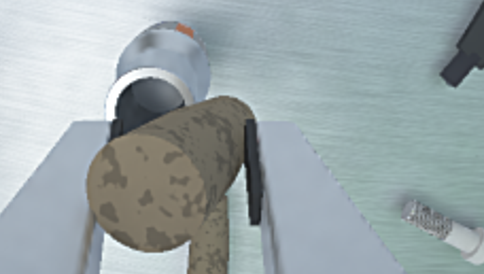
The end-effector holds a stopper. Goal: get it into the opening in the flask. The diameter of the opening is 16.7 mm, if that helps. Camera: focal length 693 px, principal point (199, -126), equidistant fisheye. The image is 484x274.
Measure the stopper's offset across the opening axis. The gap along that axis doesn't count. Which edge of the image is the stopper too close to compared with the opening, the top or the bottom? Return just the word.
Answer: top
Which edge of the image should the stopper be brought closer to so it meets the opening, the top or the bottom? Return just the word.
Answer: bottom
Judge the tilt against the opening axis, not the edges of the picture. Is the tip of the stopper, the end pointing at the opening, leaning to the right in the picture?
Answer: Yes
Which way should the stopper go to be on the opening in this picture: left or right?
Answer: left
